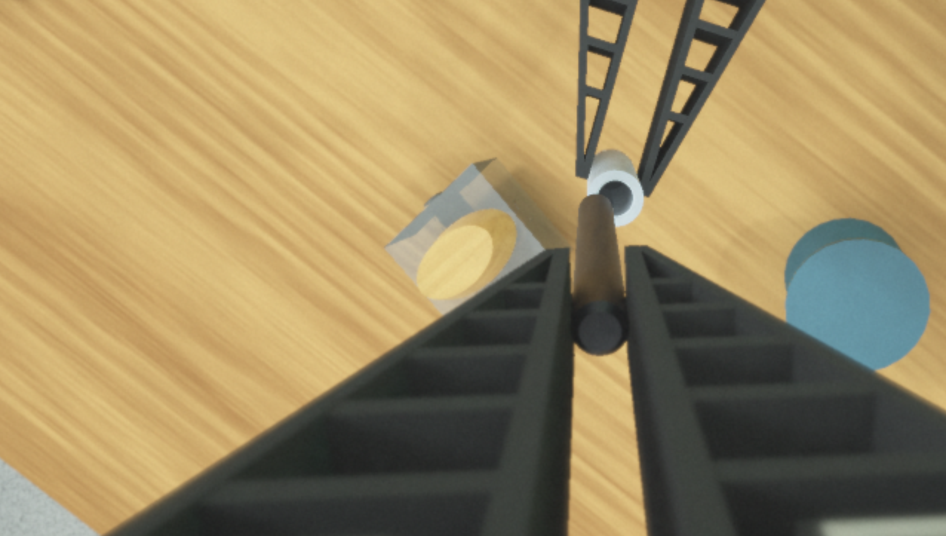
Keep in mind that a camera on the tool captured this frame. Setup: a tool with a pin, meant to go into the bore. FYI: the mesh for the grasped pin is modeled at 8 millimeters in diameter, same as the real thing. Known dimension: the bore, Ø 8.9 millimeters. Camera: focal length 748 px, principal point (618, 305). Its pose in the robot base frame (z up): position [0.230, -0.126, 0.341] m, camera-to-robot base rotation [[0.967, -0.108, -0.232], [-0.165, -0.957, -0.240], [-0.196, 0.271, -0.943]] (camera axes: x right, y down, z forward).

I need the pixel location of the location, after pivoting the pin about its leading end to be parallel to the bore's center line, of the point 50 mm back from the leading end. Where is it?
(597, 270)
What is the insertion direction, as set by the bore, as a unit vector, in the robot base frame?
[-0.22, 0.09, -0.97]
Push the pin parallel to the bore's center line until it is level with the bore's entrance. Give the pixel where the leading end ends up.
(595, 200)
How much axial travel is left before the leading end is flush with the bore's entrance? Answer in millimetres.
Can't tell exactly when looking along the axis: roughly 0 to 18 mm. A look from the side would settle it.
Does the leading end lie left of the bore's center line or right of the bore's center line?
Left
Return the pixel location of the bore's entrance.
(615, 198)
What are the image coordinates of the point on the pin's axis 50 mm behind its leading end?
(597, 270)
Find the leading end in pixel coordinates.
(595, 209)
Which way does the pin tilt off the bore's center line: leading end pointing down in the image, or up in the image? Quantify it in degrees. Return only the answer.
0°
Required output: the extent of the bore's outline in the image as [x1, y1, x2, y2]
[597, 180, 633, 216]
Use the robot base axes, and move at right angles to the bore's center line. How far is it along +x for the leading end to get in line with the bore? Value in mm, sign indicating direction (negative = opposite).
4.8
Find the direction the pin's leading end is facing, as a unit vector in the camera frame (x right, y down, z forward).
[-0.04, -0.33, 0.94]
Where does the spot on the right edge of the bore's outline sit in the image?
(633, 198)
